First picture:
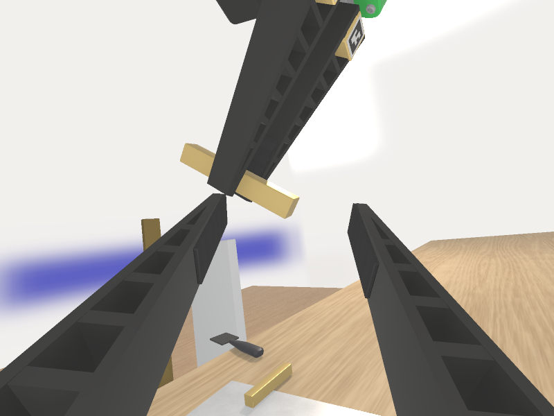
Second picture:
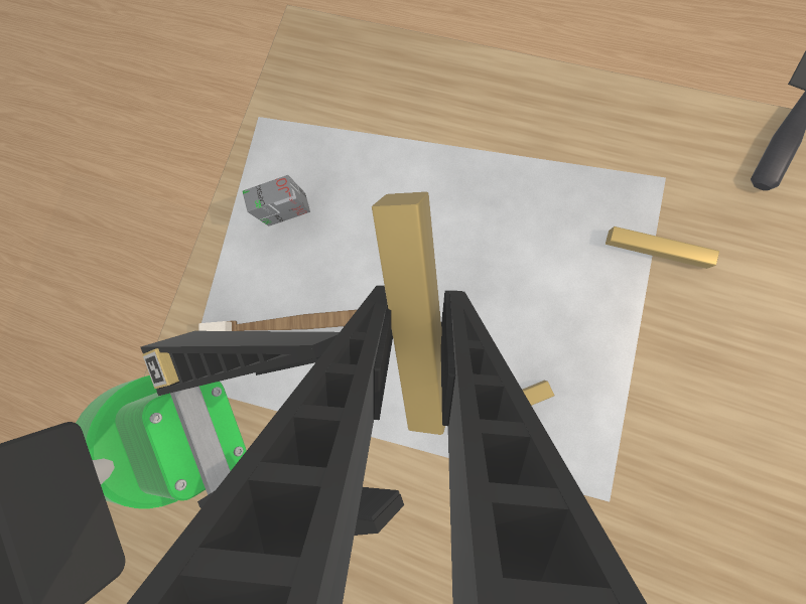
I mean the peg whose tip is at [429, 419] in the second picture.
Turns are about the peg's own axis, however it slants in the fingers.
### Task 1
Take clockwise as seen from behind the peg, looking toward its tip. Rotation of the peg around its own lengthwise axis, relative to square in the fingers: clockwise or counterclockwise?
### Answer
Clockwise
